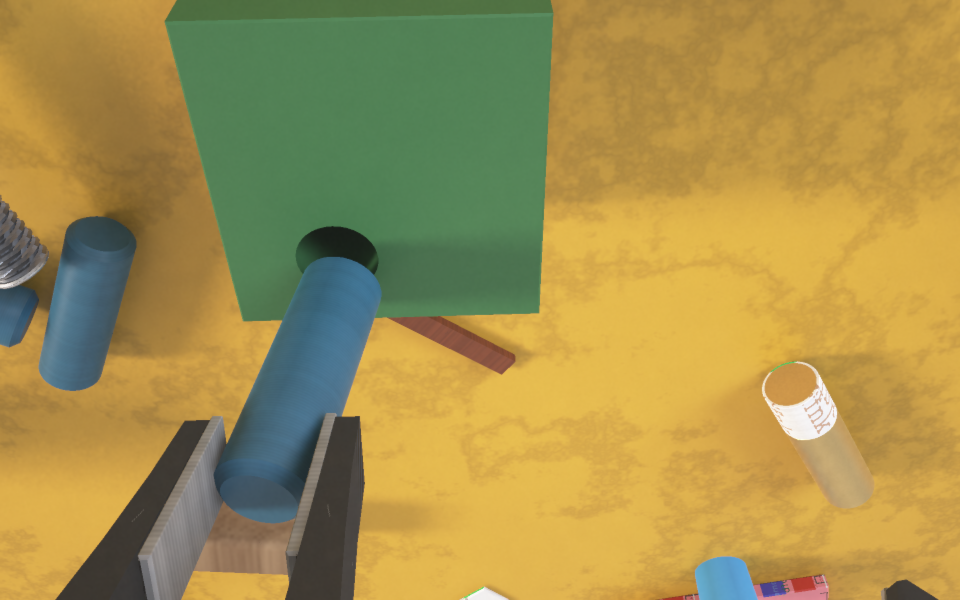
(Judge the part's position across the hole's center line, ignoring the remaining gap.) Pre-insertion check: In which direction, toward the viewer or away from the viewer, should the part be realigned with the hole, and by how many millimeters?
Toward the viewer, 4.1 mm
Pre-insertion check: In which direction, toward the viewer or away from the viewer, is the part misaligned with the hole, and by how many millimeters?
Away from the viewer, 4.1 mm
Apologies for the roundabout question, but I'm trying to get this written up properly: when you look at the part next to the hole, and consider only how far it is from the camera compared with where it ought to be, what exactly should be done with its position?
Move it closer to the camera
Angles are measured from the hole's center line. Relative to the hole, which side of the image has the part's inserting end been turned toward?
Right
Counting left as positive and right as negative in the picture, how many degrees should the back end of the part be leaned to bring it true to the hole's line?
-9°
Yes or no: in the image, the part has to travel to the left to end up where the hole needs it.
Yes
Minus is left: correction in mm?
-2.2 mm
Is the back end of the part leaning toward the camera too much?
No
